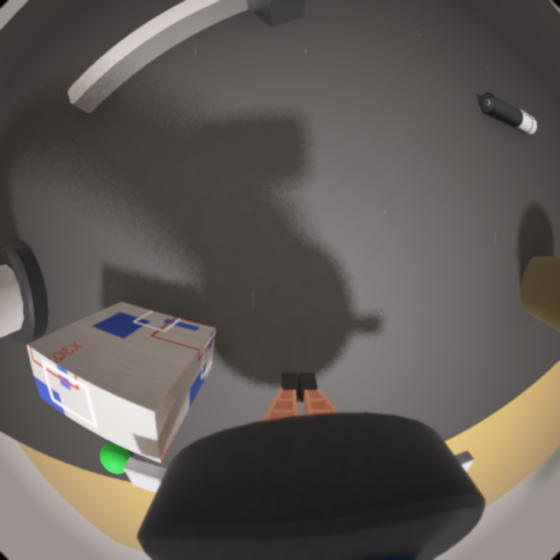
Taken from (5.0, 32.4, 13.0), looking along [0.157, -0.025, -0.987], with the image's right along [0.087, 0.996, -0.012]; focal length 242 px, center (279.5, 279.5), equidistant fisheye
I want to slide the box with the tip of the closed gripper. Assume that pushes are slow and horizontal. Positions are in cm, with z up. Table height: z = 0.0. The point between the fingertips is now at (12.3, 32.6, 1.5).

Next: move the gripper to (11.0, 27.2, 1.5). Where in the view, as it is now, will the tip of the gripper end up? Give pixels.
(198, 362)

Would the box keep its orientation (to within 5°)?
Yes
